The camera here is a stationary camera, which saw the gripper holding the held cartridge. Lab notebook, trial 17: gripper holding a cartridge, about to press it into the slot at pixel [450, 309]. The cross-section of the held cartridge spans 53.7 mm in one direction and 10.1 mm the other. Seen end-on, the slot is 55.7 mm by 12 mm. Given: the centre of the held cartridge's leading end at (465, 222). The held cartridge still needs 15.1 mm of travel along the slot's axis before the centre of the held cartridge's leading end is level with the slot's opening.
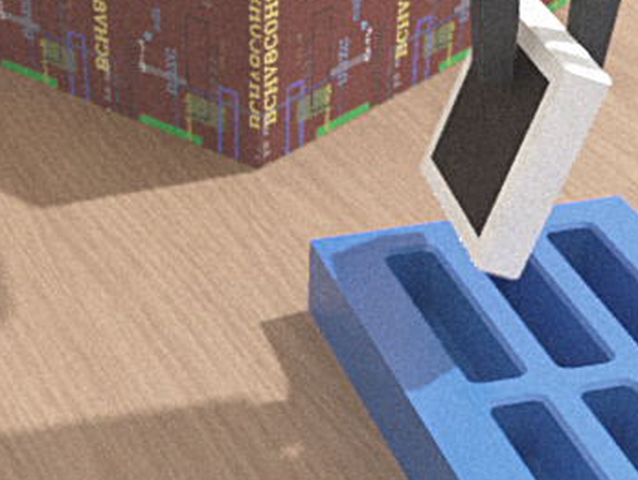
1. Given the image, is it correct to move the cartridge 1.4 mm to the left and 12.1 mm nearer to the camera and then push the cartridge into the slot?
Not yet. Swing the cartridge's tail end 18.2° to the left and 9.7° nearer to the camera, pivoting on its bottom. Twist it 8.2° anticlockwise, as seen from its tail end. Then make that move, and guide it straight in.
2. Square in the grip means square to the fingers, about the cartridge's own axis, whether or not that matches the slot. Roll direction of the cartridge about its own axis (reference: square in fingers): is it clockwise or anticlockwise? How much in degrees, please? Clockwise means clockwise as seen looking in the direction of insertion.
7.0° clockwise
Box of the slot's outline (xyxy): [382, 245, 525, 382]
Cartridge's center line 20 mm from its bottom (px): (502, 139)
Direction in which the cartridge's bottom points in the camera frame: [-0.32, 0.80, 0.50]
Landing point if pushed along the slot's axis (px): (459, 281)
